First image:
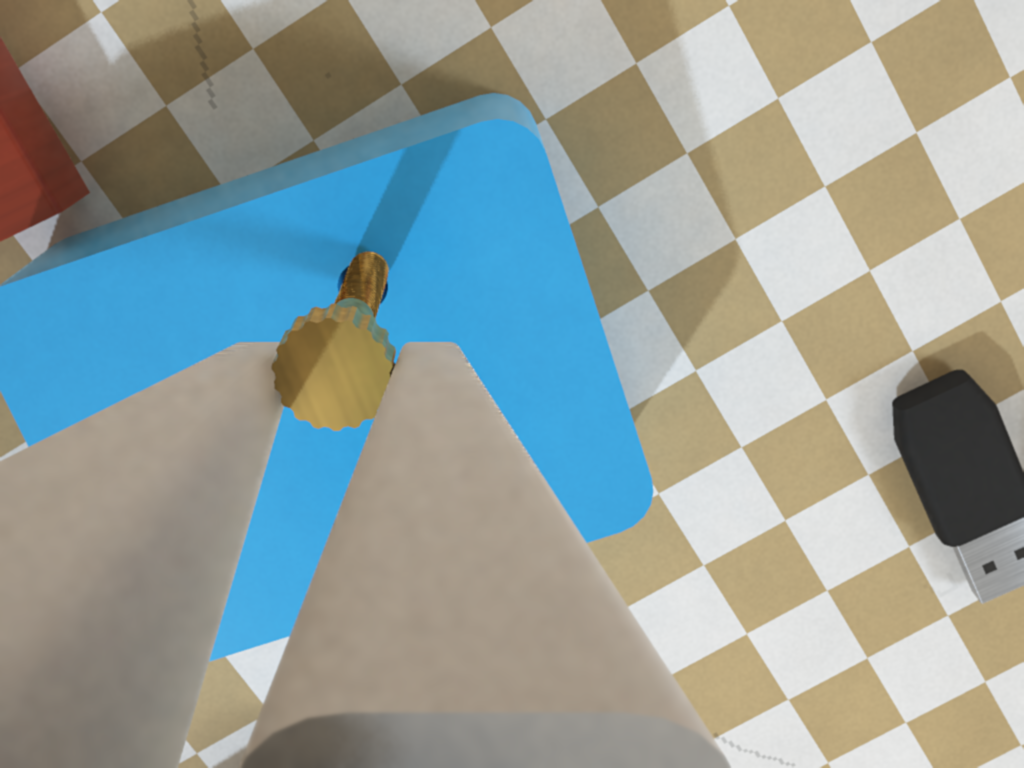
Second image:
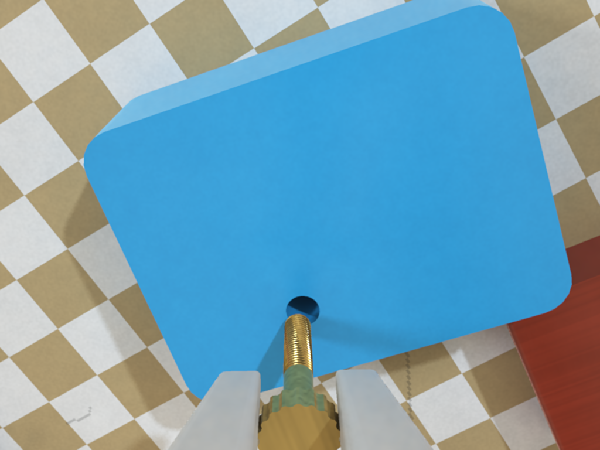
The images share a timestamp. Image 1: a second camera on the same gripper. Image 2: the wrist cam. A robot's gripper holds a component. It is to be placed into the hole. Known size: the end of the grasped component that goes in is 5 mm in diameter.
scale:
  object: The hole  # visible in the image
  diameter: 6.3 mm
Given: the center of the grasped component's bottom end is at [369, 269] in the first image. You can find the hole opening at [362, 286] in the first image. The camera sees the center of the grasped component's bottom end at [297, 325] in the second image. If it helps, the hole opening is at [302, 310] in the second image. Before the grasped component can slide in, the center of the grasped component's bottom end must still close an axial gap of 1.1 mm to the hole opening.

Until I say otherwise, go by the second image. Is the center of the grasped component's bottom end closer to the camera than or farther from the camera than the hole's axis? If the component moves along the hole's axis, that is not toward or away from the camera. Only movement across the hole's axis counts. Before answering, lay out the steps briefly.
The second image: tip at [297, 325], hole at [302, 310]
The first image: tip at [369, 269], hole at [362, 286]
Let g be the gap along the axis, d the offset away from the second image's camera, and s the offset to the right in the second image
s ≈ -0.9 mm
In the second image it looks 2.7 mm out along the axis: 0.49 g + 0.87 d + 0.01 s = 2.7
In the first image it looks -2.2 mm out along the axis: 0.27 g - 0.93 d + 0.26 s = -2.2
Solving: g = 1.2 mm, d = 2.5 mm
Answer: farther
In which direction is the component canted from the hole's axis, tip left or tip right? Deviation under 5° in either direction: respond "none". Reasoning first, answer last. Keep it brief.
Tip at [297, 325]
30 mm back along its center line: [298, 418]
If it were straight, that would be at [292, 427]
The difference has a component of 5.7 px right
At about 6.73 px/mm, that's 5.7 / 6.73 = 0.8 mm
Its tail end leans asin(0.8 / 30) = 2° that way, so its tip points left
Answer: none
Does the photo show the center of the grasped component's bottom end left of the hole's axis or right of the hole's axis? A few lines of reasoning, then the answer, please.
Tip at [297, 325], hole at [302, 310]
Gap along the axis ≈ 1.1 mm
Pushed straight in, it lands at [297, 322]
Its miss has a component of 4.6 px left
Scale that way ≈ 5.37 px/mm
Offset = 4.6 / 5.37 = 0.9 mm
Answer: left
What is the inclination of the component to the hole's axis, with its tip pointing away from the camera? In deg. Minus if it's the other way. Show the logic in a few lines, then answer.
If it were straight, the component would be seen about 30° from end-on
It's seen about 27° from end-on
Its tail end leans 30 - 27 = 3° closer to the camera, so its tip points farther from the camera
Answer: 3
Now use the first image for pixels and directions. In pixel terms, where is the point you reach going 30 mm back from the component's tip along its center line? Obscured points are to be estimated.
[339, 356]
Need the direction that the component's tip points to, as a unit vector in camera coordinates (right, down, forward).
[0.00, -0.38, 0.93]
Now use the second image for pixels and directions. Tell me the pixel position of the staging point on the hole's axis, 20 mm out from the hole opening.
[300, 371]
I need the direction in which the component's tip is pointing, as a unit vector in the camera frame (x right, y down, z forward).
[-0.01, -0.34, 0.94]
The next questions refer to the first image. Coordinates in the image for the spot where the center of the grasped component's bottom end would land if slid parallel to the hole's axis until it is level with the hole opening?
[369, 267]
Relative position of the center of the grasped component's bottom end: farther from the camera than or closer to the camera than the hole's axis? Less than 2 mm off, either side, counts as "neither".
closer
